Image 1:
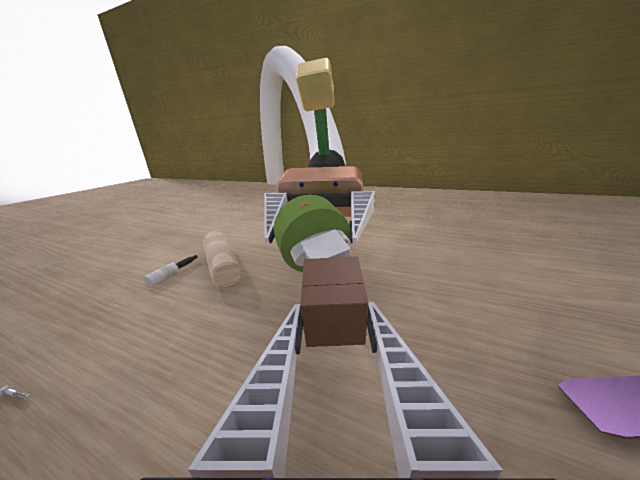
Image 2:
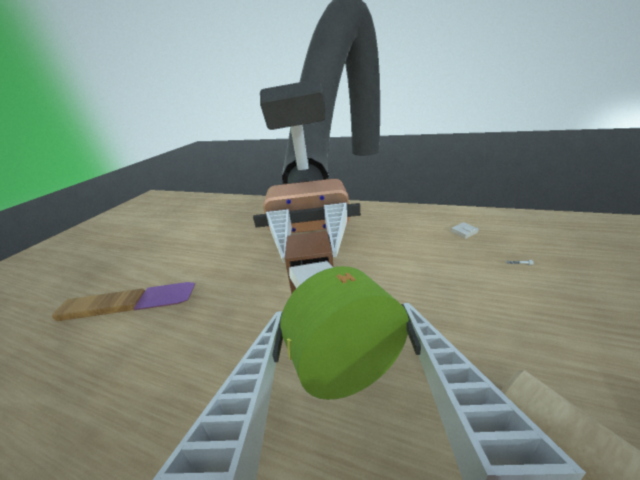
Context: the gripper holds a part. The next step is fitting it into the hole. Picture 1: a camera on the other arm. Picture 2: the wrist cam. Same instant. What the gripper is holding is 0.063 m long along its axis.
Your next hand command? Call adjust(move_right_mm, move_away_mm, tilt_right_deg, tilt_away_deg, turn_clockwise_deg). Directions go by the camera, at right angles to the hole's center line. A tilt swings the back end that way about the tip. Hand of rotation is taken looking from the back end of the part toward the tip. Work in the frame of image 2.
adjust(2.5, 0.1, -19, 2, -9)
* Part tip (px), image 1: (335, 270)
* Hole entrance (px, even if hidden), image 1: (331, 277)
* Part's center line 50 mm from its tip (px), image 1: (311, 233)
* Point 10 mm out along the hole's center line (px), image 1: (331, 267)
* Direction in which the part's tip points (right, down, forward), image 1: [0.33, 0.50, -0.80]
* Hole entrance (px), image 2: (311, 275)
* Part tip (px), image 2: (307, 280)
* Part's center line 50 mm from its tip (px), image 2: (344, 330)
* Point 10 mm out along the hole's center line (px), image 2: (312, 283)
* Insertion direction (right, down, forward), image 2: [-0.08, -0.42, 0.90]
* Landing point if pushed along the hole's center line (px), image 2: (307, 275)
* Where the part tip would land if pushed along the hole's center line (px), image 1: (335, 277)
